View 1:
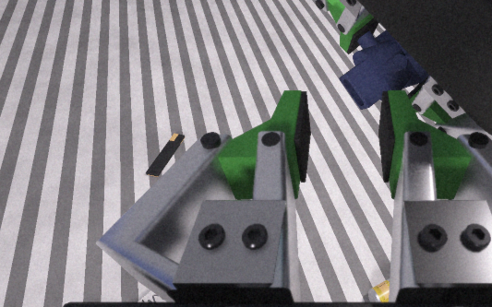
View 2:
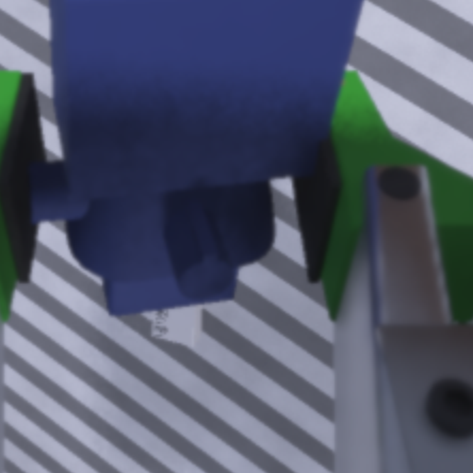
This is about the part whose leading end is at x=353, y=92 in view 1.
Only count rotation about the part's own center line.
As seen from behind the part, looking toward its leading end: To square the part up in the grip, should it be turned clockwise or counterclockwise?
clockwise
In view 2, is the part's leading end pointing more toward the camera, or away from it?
away
